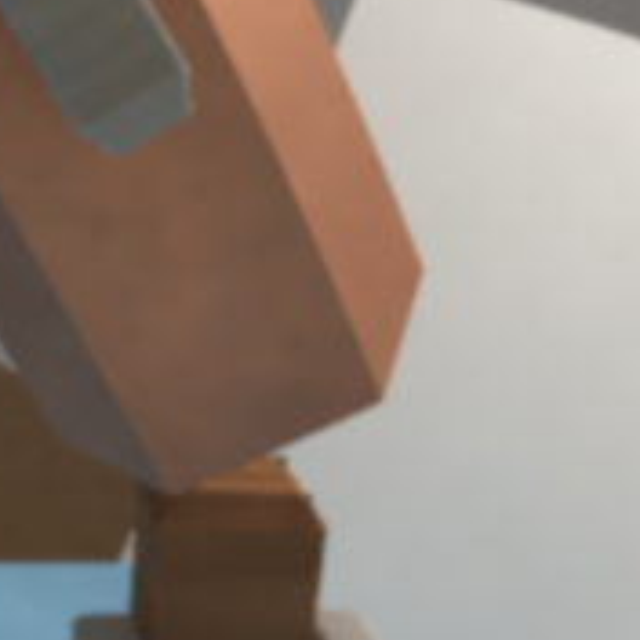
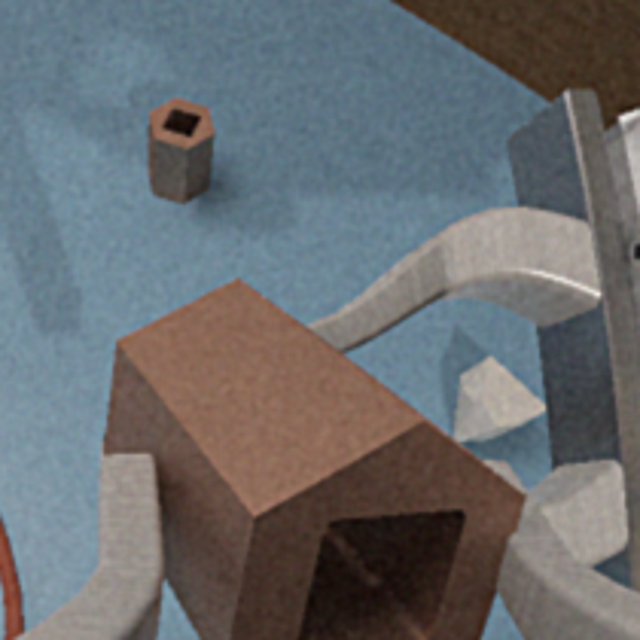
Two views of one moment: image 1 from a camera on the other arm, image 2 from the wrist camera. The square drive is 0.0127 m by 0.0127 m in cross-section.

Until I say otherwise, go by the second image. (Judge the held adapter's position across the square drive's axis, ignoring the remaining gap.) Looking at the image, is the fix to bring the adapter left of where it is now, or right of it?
The fix is to bring it left.
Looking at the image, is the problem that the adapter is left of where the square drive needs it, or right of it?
It's right of it.
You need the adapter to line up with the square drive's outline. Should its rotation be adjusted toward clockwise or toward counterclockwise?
It should be adjusted toward counterclockwise.
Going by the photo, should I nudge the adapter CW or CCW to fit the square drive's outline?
Nudge it 2° CCW.
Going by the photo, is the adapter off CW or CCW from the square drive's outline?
It's off 2° CW.
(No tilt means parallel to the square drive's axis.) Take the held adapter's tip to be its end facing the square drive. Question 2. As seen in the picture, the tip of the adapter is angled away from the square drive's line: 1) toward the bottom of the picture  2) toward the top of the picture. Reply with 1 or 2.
2
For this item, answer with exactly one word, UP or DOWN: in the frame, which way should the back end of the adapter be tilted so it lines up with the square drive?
UP
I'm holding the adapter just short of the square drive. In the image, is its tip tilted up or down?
Up
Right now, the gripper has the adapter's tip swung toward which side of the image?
Left
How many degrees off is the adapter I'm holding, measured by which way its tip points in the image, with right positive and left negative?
-13°
